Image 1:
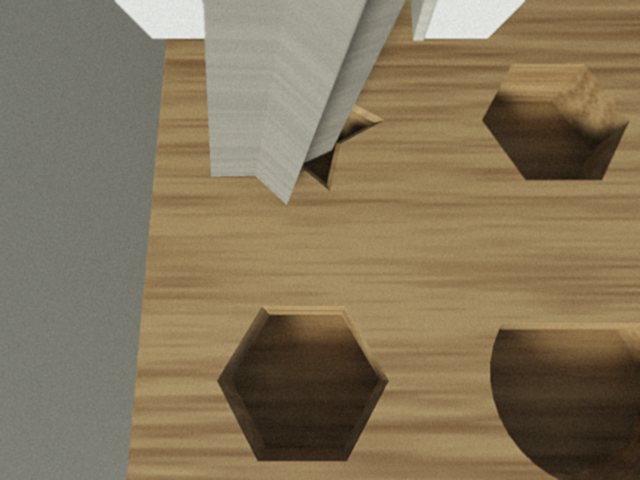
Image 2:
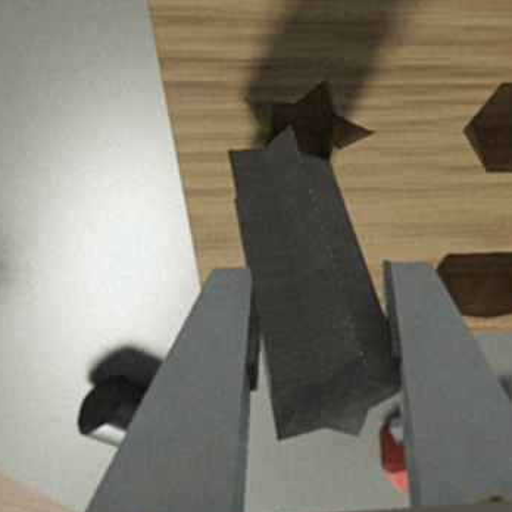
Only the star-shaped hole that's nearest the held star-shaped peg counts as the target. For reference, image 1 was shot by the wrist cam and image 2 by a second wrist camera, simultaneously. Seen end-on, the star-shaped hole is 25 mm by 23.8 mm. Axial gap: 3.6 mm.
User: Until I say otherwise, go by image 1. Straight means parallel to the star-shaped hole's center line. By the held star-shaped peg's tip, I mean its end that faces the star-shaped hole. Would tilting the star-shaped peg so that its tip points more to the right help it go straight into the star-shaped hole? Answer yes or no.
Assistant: yes
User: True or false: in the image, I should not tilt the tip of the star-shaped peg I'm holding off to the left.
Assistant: True
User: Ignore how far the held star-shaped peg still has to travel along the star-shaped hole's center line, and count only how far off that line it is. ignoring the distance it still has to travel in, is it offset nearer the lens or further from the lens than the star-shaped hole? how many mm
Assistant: nearer the lens, 5.7 mm
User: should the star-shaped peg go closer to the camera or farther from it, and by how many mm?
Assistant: farther from the camera, 5.7 mm
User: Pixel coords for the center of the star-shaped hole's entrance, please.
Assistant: (305, 120)
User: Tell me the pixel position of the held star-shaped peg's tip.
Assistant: (267, 144)
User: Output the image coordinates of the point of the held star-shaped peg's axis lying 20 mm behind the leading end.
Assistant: (280, 80)
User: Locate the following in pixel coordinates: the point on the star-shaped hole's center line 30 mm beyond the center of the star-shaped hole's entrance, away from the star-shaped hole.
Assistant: (298, 6)
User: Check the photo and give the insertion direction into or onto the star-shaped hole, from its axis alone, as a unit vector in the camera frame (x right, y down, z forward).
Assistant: [0.00, 0.25, 0.97]
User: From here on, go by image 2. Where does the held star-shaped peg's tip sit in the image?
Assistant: (276, 169)
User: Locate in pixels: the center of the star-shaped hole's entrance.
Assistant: (306, 132)
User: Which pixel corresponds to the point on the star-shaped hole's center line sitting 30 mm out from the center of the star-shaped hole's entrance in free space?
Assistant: (305, 234)
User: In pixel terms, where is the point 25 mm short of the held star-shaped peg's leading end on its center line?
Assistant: (297, 252)
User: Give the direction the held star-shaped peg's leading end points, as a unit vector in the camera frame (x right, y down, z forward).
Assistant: [-0.28, -0.62, 0.74]
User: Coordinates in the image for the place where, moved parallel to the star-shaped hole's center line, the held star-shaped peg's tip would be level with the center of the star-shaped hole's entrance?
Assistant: (276, 158)
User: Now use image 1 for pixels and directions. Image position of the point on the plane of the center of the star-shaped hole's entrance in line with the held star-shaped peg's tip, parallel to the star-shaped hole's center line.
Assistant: (269, 153)
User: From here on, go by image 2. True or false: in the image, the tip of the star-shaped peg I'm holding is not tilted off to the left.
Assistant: False
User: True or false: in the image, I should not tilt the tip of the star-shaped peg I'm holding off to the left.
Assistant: True
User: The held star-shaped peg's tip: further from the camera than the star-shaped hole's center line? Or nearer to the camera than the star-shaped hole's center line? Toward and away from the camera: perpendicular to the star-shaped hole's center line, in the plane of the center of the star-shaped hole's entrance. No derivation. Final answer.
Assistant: further
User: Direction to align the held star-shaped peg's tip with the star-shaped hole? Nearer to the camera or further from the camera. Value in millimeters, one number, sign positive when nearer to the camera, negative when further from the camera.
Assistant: 7.1
